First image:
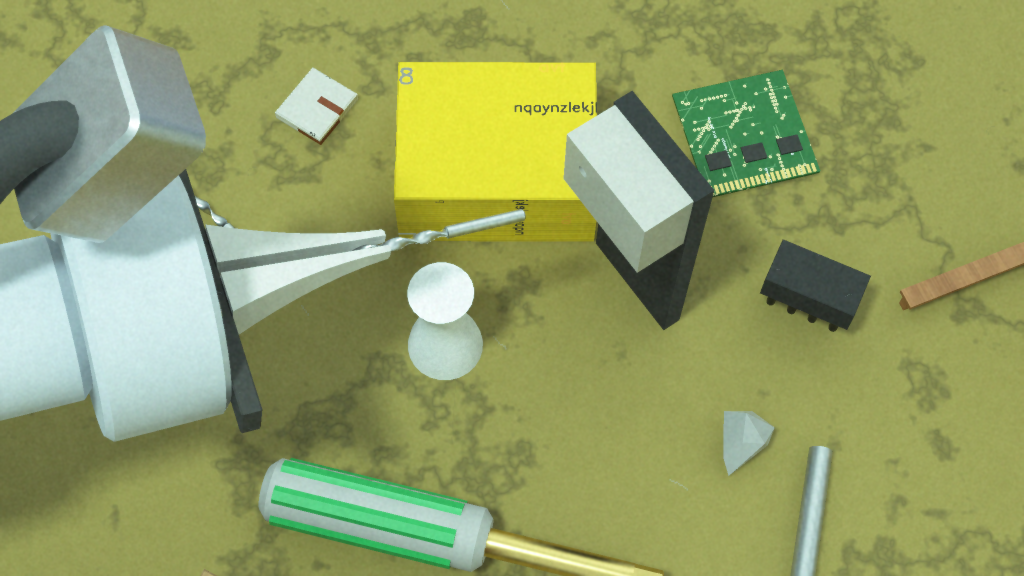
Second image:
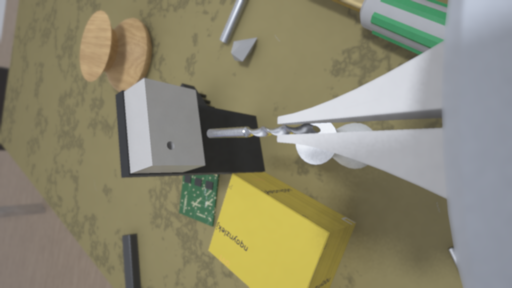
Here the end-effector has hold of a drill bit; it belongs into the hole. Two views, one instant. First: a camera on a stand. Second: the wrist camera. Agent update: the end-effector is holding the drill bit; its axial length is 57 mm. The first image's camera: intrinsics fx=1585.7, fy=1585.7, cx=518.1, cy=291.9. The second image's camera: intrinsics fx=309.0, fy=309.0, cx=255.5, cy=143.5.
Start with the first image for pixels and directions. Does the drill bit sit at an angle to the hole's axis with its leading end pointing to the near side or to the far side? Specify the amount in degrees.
5 degrees to the far side

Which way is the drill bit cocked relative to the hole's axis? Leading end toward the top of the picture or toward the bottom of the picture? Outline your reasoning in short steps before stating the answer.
Leading end at (523, 214)
30 mm back along its center line: (432, 235)
If it were straight, that would be at (442, 264)
The difference has a component of 29.9 px toward the top of the picture
At about 3.29 px/mm, that's 29.9 / 3.29 = 9.1 mm
Its tail end leans asin(9.1 / 30) = 18° that way, so its leading end points toward the bottom of the picture
Final answer: Down

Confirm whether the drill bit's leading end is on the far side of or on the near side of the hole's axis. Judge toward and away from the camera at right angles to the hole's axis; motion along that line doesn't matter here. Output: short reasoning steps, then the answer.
The first image: leading end at (523, 214), hole at (582, 171)
The second image: leading end at (210, 133), hole at (170, 145)
Let g be the gap along the axis, d the offset away from the first image's camera, and s the offset downward in the first image
s ≈ 1.6 mm
In the first image it looks 22.4 mm out along the axis: 0.95 g + 0.3 d = 22.4
In the second image it looks 1.5 mm across the axis (down is positive): 0.68 d - 0.73 s = 1.5
Solving: g = 22.3 mm, d = 3.9 mm
Final answer: Far side
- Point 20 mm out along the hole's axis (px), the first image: (529, 204)
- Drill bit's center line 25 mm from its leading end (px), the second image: (246, 131)
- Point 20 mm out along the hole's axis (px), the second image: (198, 134)
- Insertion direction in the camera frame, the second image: [-0.76, 0.24, 0.60]
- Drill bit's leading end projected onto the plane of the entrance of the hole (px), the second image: (178, 146)
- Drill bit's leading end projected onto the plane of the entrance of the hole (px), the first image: (582, 178)

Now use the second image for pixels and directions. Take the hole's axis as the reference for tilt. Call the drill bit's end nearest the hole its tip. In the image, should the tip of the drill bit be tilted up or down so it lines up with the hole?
down

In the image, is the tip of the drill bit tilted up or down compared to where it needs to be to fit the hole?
up
